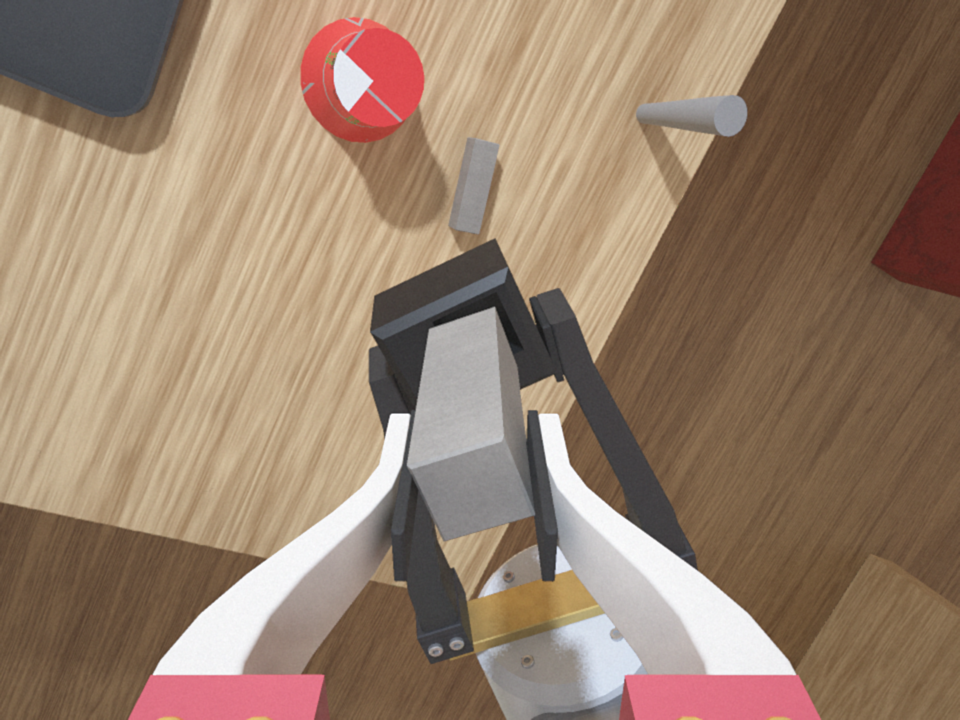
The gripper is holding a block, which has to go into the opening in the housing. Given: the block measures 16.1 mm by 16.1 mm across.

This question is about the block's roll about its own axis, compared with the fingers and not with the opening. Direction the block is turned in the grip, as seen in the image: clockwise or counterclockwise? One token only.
counterclockwise
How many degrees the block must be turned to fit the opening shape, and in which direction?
5° counterclockwise
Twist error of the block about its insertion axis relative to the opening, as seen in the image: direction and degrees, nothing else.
clockwise 5°
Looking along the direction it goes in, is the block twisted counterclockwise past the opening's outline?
No.
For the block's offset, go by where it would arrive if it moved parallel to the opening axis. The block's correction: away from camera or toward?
Away from the camera.
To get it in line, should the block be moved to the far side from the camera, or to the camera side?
To the far side from the camera, 4.9 mm.
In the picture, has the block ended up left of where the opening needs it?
Yes
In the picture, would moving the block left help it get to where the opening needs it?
No
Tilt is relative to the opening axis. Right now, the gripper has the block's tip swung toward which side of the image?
Right
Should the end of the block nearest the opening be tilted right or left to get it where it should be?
left
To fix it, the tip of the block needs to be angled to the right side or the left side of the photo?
It needs to be angled to the left side.
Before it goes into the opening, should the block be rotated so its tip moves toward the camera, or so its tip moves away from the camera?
It should be rotated so its tip moves toward the camera.
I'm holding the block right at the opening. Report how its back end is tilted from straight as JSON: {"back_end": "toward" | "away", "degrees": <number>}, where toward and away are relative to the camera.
{"back_end": "toward", "degrees": 2}
